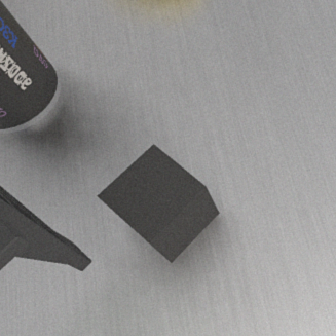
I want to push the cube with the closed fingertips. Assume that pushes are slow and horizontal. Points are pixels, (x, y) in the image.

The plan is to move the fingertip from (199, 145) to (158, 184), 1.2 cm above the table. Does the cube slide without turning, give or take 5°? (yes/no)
no
